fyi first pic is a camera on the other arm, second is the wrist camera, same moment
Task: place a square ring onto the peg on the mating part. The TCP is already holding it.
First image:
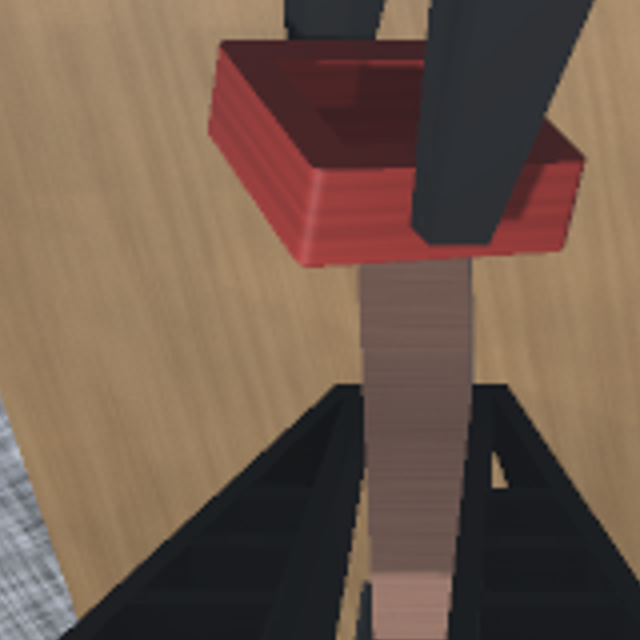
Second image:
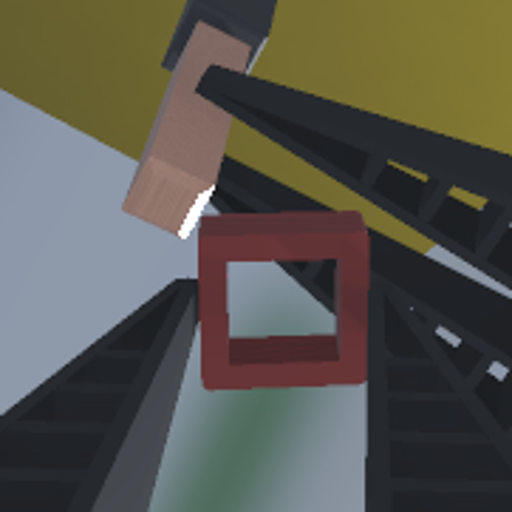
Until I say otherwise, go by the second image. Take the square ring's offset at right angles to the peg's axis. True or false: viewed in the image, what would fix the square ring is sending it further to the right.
False

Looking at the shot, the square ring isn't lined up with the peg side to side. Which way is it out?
Right

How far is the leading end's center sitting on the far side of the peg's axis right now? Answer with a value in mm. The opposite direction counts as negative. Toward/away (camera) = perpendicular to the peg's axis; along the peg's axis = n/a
5.8

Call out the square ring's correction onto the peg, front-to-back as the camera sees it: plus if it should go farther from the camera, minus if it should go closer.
-5.8 mm

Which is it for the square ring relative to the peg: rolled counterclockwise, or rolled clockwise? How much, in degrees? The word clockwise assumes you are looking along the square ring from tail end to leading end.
27° counterclockwise

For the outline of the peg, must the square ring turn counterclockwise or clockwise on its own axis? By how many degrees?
27° clockwise

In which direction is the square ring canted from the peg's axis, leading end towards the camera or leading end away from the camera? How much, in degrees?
11° away

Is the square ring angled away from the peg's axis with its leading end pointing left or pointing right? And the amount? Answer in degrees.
5° left

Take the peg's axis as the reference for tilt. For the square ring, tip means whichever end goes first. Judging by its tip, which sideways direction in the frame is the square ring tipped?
Left
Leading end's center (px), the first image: (381, 190)
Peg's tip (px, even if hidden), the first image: (413, 154)
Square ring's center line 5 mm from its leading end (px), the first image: (392, 131)
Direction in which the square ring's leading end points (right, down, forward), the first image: [-0.20, 0.88, 0.43]
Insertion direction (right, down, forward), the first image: [0.00, 0.91, 0.41]
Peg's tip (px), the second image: (165, 203)
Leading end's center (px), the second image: (282, 287)
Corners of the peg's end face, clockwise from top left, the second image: (153, 173), (199, 195), (178, 233), (132, 212)
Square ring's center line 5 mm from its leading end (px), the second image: (283, 303)
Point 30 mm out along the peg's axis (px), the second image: (121, 341)
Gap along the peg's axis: 4.7 mm
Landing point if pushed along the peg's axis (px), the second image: (284, 267)
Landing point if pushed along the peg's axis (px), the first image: (383, 247)
